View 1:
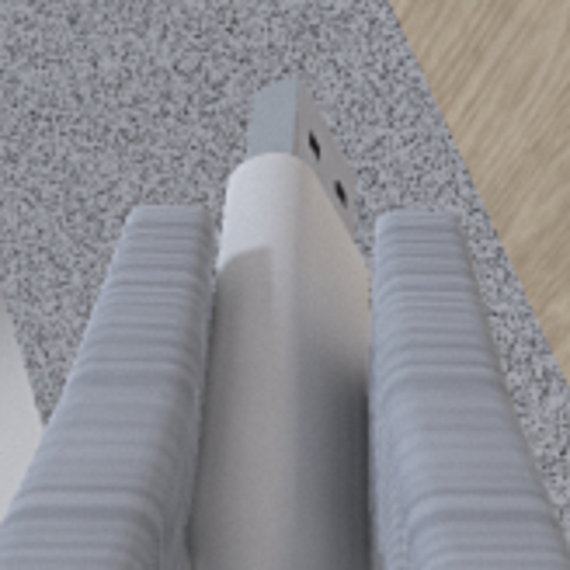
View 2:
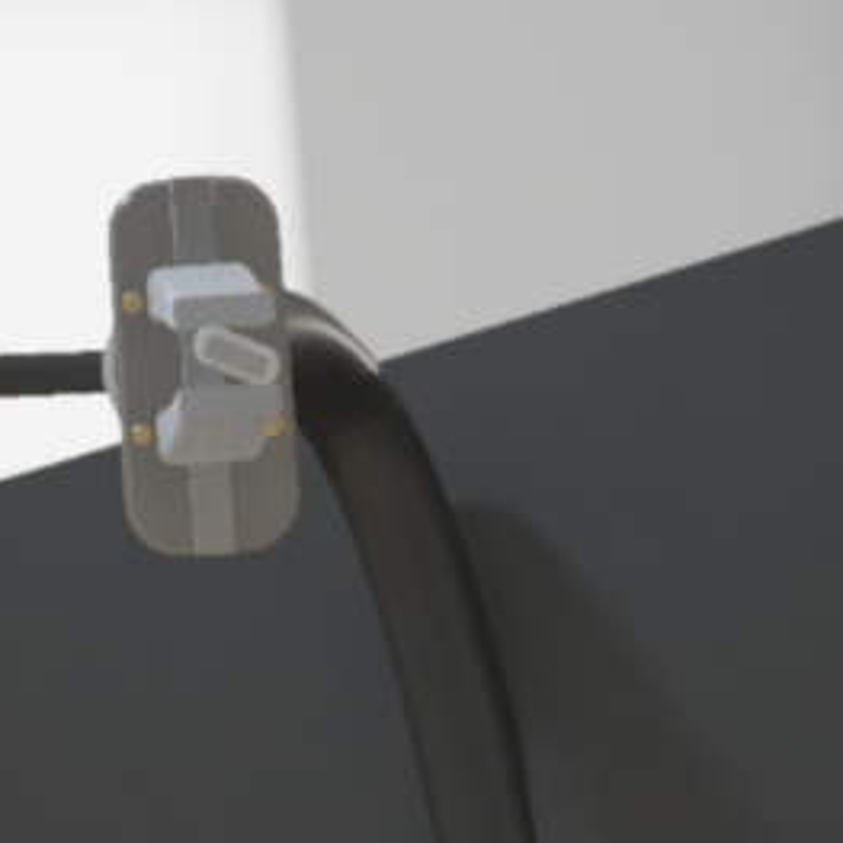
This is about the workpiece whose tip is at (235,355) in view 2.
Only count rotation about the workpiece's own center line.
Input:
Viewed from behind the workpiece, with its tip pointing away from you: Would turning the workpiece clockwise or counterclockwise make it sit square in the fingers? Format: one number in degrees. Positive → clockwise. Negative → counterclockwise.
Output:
27

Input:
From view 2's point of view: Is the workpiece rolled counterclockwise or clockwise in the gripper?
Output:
Clockwise

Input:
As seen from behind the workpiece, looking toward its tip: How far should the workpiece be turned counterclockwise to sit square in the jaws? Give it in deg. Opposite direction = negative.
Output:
-27
